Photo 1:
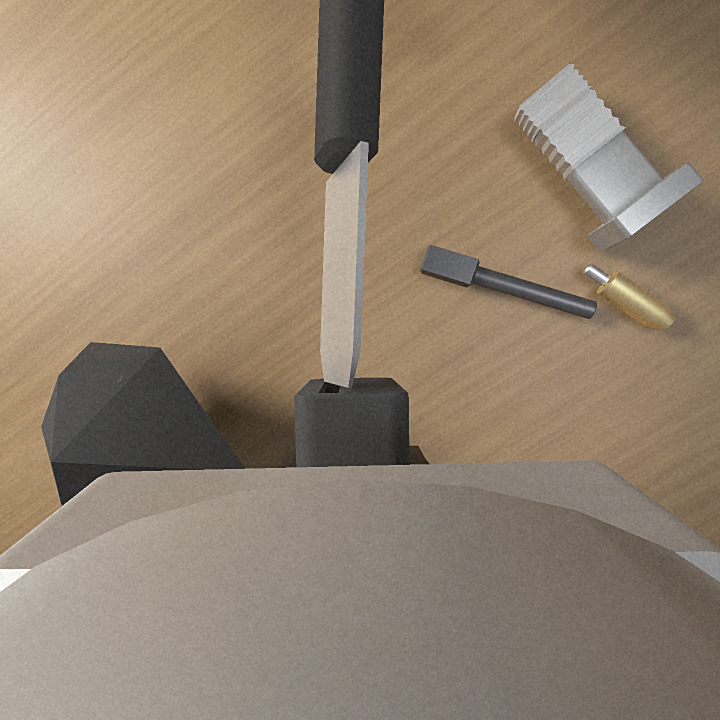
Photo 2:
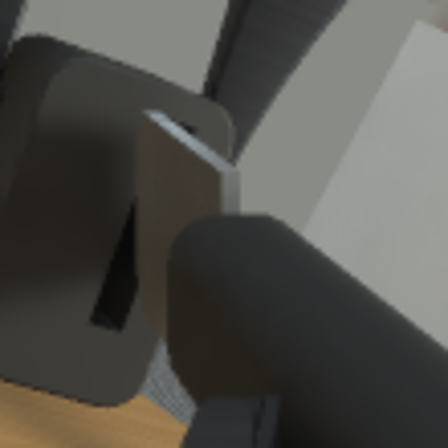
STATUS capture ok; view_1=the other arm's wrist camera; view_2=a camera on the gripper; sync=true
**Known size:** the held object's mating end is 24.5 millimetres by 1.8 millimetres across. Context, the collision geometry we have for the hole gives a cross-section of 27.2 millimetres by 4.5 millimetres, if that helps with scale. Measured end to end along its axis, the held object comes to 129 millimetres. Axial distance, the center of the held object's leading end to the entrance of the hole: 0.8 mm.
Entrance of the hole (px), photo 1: (331,386)
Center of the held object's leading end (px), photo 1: (336,384)
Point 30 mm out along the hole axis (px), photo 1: (327,265)
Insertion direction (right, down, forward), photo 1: [0.02, 1.00, 0.07]
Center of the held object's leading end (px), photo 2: (140,201)
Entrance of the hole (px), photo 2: (143,225)
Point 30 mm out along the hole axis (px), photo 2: (205,277)
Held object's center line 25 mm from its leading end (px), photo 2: (177,241)
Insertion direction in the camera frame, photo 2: [-0.36, -0.13, 0.93]
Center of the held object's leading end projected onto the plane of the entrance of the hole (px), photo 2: (139,200)
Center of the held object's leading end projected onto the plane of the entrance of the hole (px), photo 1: (337,387)

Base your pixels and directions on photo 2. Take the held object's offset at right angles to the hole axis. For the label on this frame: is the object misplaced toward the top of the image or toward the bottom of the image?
Top

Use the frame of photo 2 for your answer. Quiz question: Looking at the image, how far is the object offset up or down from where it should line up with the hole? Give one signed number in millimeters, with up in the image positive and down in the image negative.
+3.2 mm

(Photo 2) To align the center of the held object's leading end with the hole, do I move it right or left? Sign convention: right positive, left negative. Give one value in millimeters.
0.4

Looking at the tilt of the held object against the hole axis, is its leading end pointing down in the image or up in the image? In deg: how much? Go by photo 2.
0°

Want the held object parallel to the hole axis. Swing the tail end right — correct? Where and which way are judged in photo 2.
Yes

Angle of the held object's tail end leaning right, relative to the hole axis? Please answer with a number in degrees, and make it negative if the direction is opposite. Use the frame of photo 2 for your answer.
-4

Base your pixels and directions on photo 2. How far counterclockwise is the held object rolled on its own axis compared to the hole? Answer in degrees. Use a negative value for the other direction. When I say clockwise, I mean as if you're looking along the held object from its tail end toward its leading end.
21

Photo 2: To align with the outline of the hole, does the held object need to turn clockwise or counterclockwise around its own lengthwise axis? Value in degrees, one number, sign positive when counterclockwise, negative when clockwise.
-21
